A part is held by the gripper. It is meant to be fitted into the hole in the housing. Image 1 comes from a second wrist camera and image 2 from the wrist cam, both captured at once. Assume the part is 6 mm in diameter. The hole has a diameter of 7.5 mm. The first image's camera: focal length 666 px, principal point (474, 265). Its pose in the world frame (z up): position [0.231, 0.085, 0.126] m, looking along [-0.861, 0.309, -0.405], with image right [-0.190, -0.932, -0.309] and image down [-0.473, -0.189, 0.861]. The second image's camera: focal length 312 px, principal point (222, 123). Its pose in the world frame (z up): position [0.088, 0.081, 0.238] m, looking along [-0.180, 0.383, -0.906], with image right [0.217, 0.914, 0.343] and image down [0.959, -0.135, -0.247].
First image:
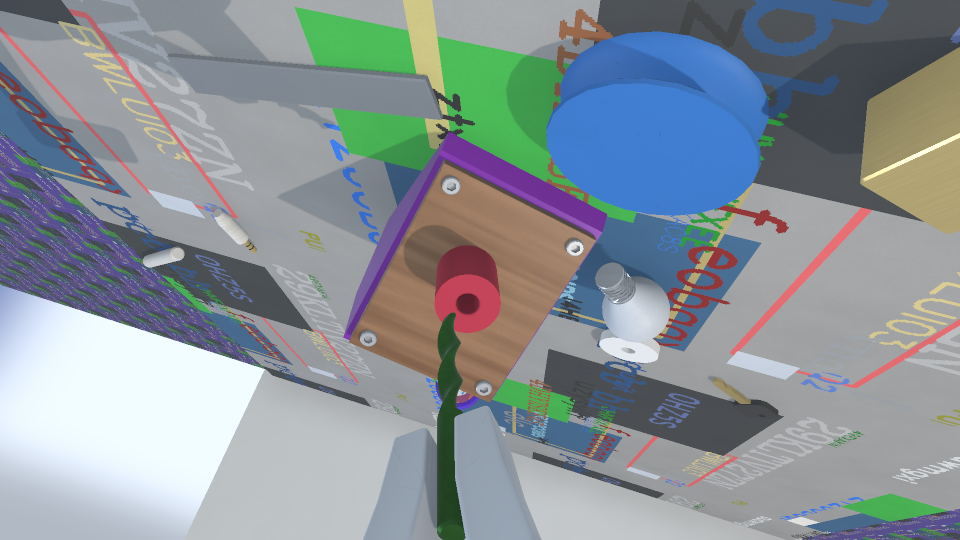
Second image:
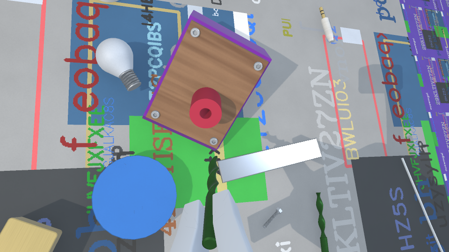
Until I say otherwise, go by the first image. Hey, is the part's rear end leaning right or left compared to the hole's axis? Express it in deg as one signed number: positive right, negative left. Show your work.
Leading end at (448, 320)
50 mm back along its center line: (452, 461)
If it were straight, that would be at (445, 448)
The difference has a component of 6.2 px right
At about 5.09 px/mm, that's 6.2 / 5.09 = 1.2 mm
Its rear end leans asin(1.2 / 50) = 1° that way, so its leading end points left
Answer: 1
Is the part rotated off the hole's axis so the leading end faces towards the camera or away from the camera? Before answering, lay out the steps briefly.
Leading end at (448, 320)
50 mm back along its center line: (452, 461)
If it were straight, that would be at (445, 448)
The difference has a component of 13.4 px away from the camera
At about 3.99 px/mm, that's 13.4 / 3.99 = 3.4 mm
Its rear end leans asin(3.4 / 50) = 4° that way, so its leading end points towards the camera
Answer: towards
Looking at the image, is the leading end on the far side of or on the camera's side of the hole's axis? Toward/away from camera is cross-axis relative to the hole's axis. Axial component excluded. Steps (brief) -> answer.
The first image: leading end at (448, 320), hole at (467, 304)
The second image: leading end at (214, 159), hole at (205, 113)
Let g be the gap along the axis, d the offset away from the first image's camera, and s the offset to the right in the first image
s ≈ -5.5 mm
In the first image it looks 4.1 mm out along the axis: 0.48 g + 0.88 d + 0.02 s = 4.1
In the second image it looks 25.9 mm out along the axis: 0.4 g - 0.92 d + 0.07 s = 25.9
Solving: g = 34.0 mm, d = -13.8 mm
Answer: camera's side
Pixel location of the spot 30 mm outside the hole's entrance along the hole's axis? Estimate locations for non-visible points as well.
(469, 355)
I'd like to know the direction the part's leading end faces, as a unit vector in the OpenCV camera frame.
[-0.05, -0.48, 0.87]
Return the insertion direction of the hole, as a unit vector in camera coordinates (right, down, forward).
[-0.02, -0.42, 0.91]
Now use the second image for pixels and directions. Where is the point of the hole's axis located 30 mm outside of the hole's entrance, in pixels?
(204, 134)
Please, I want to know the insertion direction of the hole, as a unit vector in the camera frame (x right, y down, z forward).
[-0.02, -0.42, 0.91]
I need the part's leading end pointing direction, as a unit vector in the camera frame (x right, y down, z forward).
[0.00, -0.36, 0.93]
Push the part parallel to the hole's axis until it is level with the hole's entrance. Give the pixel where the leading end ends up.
(214, 132)
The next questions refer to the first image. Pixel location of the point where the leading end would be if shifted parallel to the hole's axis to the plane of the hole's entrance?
(450, 265)
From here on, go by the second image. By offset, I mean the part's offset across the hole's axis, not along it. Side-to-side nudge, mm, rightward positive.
-6.0 mm
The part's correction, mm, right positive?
-6.0 mm
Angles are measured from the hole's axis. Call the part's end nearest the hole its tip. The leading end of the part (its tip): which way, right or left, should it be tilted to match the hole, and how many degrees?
Left, 2°
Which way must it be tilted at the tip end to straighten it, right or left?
left
